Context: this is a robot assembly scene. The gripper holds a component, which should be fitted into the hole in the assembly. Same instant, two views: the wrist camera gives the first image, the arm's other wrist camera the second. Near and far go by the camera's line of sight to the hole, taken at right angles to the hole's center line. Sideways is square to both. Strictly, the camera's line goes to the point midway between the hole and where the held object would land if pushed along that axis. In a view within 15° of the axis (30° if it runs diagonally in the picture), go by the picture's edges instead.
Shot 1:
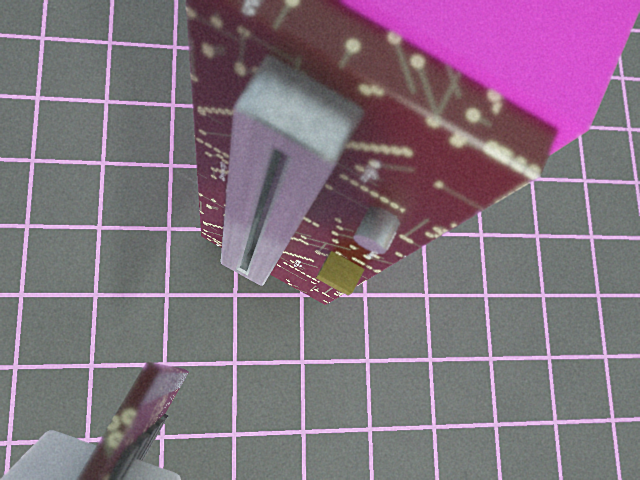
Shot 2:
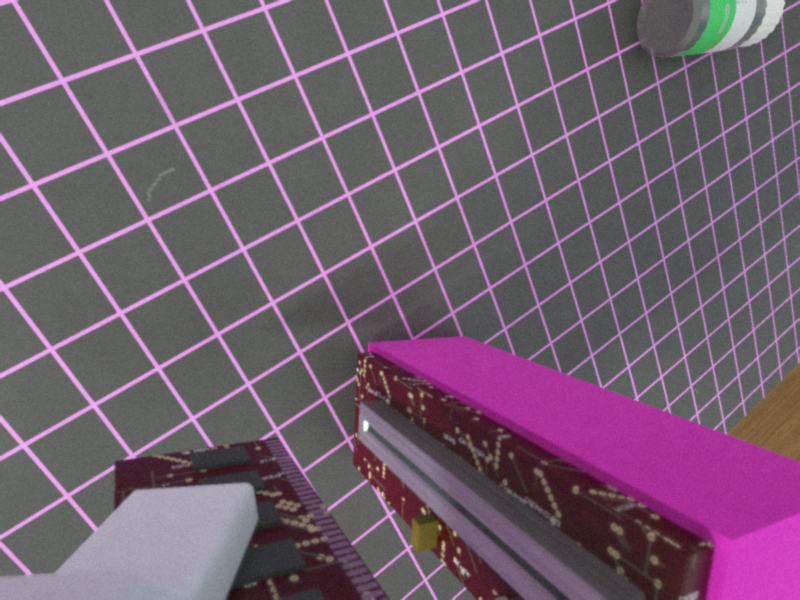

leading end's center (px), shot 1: (176, 368)
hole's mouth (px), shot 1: (253, 234)
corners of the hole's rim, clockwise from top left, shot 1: (270, 152), (285, 161), (245, 272), (238, 268)
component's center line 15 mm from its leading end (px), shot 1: (126, 455)
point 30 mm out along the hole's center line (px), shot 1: (162, 392)
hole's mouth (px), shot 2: (440, 493)
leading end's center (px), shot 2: (332, 519)
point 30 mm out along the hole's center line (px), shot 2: (312, 523)
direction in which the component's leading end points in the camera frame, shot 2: [0.89, -0.03, 0.46]
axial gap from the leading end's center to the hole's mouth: 26 mm
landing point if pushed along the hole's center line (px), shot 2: (441, 494)
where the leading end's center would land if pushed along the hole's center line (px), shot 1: (253, 234)

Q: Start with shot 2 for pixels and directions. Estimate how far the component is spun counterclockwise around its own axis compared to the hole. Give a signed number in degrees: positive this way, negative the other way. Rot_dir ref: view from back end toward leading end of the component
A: 0.0

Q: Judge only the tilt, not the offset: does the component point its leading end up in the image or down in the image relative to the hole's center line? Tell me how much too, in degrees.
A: down, 0.1°
